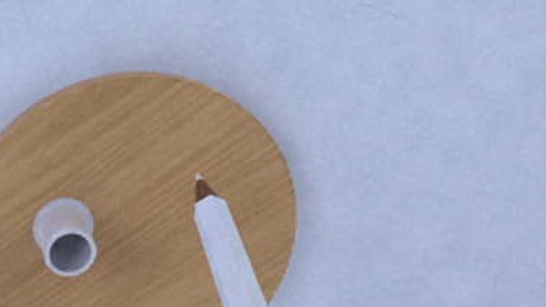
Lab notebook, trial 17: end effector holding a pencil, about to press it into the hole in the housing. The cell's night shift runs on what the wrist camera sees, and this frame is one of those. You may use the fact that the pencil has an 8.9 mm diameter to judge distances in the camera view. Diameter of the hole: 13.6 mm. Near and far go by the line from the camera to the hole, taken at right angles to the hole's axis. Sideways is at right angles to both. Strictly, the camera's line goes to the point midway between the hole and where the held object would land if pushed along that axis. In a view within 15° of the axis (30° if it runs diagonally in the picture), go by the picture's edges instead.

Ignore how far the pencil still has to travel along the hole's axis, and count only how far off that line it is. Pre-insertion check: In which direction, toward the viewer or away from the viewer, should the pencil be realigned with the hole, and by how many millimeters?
Away from the viewer, 7.4 mm

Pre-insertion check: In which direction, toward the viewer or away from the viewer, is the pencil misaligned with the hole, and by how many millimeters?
Toward the viewer, 7.4 mm

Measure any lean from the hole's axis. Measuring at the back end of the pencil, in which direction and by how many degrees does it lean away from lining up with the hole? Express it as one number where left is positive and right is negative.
+7°

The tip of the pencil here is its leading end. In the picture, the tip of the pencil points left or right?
right

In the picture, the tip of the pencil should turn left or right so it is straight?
left

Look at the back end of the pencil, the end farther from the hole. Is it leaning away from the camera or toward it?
Away

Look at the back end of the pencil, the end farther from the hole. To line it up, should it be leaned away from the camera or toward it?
Toward it

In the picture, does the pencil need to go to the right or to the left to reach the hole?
It needs to go to the left.

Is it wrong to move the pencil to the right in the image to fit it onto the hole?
Yes
